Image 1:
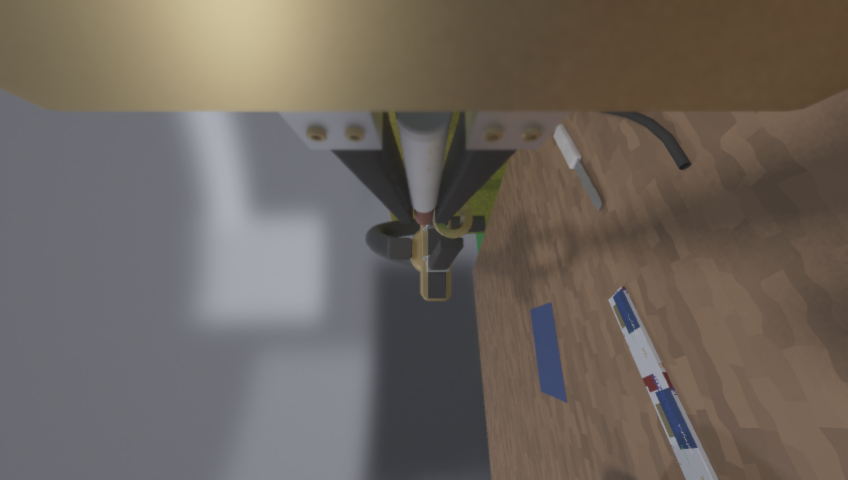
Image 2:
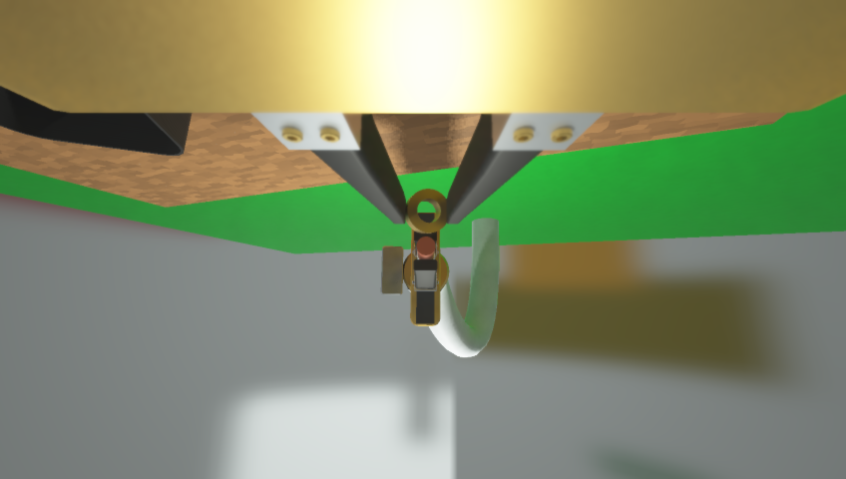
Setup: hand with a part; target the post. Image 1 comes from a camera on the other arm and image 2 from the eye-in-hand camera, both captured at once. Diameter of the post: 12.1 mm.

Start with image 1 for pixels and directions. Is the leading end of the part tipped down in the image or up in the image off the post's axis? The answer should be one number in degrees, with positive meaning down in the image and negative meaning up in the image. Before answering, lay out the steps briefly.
Leading end at [454, 219]
10 mm back along its center line: [450, 218]
If it were straight, that would be at [452, 222]
The difference has a component of 3.7 px up in the image
At about 1.37 px/mm, that's 3.7 / 1.37 = 2.7 mm
Its rear end leans asin(2.7 / 10) = 16° that way, so its leading end points down in the image
Answer: 16
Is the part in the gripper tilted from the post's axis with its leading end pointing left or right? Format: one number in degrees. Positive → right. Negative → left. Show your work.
Leading end at [454, 219]
10 mm back along its center line: [450, 218]
If it were straight, that would be at [452, 222]
The difference has a component of 1.9 px left
At about 1.39 px/mm, that's 1.9 / 1.39 = 1.4 mm
Its rear end leans asin(1.4 / 10) = 8° that way, so its leading end points right
Answer: 8
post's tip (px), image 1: [423, 216]
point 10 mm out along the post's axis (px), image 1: [423, 219]
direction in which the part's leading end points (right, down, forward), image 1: [0.14, 0.13, -0.98]
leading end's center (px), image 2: [424, 212]
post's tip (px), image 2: [426, 245]
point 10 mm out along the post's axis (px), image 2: [426, 243]
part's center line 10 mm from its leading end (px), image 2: [429, 210]
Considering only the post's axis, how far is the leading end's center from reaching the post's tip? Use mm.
Hard to tell at this size: about 0 to 19 mm. A closer look would help.
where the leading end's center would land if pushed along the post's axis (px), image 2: [424, 214]
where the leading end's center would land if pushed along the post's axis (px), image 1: [454, 217]
